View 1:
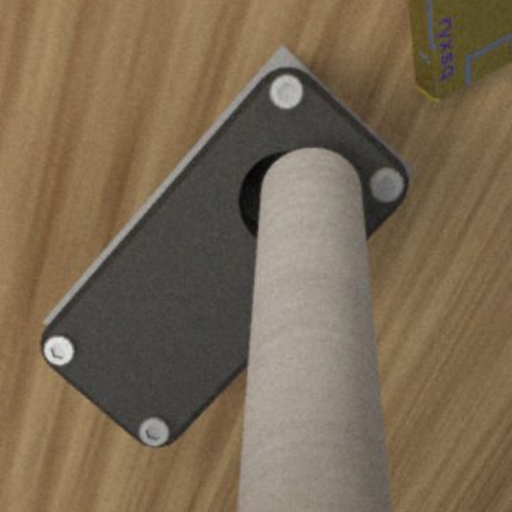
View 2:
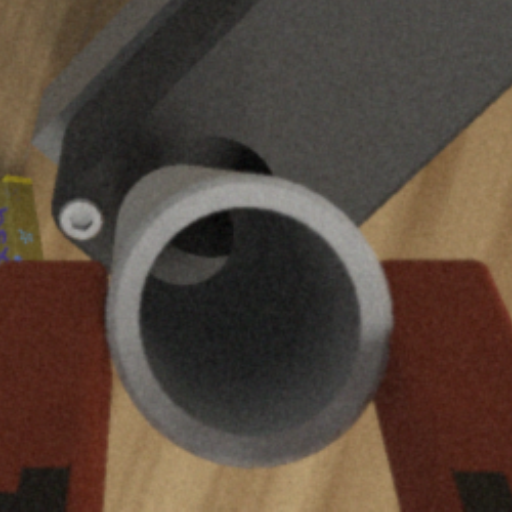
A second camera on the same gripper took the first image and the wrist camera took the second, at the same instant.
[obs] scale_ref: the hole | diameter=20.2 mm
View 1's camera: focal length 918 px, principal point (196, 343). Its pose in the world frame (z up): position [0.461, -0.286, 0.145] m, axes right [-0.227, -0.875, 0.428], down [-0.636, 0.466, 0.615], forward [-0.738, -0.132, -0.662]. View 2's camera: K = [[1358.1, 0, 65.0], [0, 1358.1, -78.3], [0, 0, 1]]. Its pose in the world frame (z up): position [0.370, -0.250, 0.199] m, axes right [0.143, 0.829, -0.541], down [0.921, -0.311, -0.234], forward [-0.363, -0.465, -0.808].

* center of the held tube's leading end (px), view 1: (311, 193)
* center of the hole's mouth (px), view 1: (287, 201)
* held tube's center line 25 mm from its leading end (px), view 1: (311, 264)
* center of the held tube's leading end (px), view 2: (182, 232)
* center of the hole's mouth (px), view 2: (211, 197)
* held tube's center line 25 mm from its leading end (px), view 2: (190, 242)
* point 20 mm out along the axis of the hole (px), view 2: (215, 262)
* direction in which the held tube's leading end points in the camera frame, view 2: [0.04, 0.17, 0.98]
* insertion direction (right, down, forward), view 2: [0.07, -0.25, 0.97]
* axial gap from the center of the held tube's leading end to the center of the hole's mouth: 0.007 m
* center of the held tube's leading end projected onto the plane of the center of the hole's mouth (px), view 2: (181, 210)
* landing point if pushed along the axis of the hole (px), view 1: (309, 190)
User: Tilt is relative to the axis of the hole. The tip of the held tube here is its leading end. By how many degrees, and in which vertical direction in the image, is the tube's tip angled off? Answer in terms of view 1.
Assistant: 24° up
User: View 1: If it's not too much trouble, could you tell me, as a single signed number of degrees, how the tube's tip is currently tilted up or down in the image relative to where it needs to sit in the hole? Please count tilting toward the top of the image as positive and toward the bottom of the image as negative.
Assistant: +24°
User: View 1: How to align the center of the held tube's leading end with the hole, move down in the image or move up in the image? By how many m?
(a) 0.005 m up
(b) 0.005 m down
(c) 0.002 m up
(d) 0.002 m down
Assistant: d
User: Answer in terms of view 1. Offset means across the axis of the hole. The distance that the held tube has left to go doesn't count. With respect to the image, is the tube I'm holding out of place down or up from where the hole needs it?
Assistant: up
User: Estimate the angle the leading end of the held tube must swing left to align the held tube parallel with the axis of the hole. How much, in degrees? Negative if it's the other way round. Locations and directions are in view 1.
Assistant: 1
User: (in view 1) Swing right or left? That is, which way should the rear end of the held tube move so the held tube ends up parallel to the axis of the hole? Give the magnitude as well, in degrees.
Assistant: 1 degree right
